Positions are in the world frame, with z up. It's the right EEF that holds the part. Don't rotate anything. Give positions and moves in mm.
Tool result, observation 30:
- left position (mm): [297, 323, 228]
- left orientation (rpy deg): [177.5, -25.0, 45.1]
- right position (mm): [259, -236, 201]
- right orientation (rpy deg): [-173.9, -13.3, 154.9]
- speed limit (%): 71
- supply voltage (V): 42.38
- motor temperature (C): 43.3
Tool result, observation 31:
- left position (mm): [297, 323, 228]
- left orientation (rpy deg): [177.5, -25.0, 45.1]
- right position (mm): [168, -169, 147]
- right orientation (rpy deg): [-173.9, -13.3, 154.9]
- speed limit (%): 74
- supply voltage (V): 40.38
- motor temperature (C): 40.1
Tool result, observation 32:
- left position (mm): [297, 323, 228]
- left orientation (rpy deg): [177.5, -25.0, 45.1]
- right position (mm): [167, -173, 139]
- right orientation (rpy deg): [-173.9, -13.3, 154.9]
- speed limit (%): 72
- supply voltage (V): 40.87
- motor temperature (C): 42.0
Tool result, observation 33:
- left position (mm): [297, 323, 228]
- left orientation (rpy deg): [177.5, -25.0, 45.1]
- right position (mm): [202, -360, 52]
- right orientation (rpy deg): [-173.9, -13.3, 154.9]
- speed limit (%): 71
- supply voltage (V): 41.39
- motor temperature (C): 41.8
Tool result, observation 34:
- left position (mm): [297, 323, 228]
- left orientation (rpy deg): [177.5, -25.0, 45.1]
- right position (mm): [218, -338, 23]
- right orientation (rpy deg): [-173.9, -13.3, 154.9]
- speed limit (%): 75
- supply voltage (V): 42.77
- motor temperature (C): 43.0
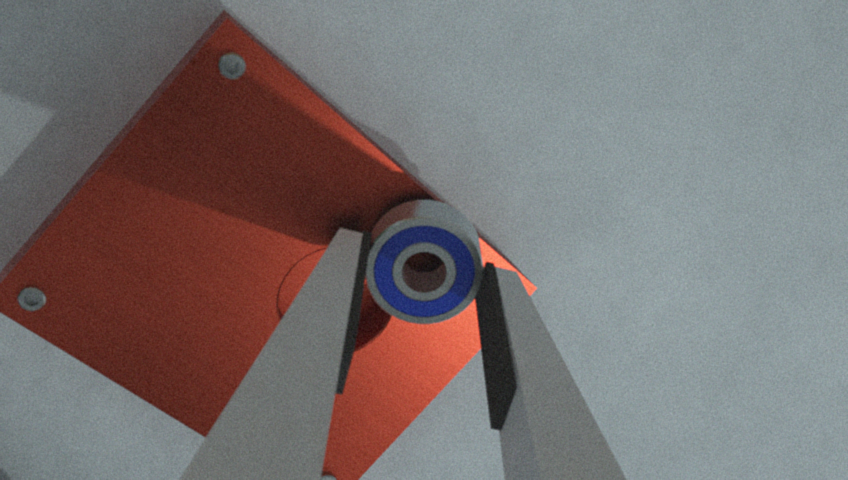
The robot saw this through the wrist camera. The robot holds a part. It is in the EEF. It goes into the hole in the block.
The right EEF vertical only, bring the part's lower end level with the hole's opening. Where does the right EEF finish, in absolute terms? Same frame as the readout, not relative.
[218, -338, 20]
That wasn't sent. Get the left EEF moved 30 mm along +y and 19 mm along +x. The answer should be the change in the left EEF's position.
[19, 30, 0]
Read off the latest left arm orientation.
[177.5, -25.0, 45.1]
